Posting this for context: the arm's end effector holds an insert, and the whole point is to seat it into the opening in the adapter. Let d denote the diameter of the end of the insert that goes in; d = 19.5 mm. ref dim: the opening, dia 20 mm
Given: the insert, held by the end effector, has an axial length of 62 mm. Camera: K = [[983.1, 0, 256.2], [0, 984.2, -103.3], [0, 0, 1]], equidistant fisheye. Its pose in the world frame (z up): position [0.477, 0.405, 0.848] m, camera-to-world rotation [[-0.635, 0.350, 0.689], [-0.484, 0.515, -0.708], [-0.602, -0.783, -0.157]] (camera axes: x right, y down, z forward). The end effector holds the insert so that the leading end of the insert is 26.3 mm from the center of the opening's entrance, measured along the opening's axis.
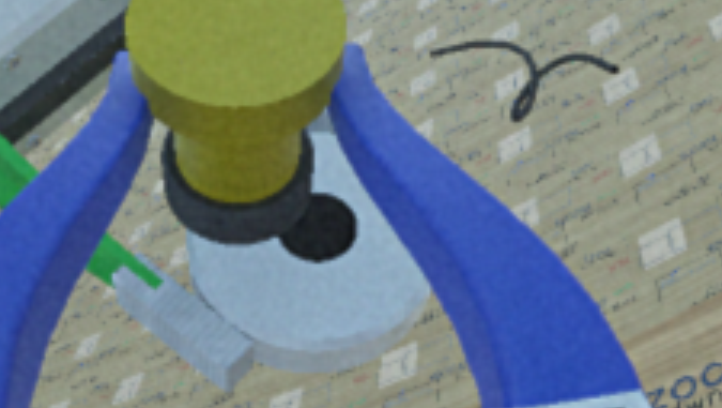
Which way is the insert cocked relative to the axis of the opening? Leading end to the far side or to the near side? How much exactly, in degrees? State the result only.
1.1° to the near side
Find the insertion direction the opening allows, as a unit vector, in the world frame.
[0.71, -0.08, -0.70]
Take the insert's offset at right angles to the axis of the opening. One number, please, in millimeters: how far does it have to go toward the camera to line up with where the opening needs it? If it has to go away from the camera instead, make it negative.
-13 mm
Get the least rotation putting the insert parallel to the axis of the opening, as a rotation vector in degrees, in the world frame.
[-1, 0, -1]
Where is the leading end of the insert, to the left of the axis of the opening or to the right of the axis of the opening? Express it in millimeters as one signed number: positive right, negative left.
-18
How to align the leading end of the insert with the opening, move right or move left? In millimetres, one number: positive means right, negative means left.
18
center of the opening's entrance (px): (317, 226)
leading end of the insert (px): (238, 218)
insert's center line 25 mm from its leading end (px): (237, 150)
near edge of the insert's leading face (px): (237, 246)
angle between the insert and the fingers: 63.7°
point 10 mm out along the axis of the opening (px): (318, 205)
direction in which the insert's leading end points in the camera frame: [-0.01, 0.77, 0.64]
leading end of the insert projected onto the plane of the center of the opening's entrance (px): (241, 274)
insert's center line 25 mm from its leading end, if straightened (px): (235, 152)
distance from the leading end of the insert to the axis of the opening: 22 mm
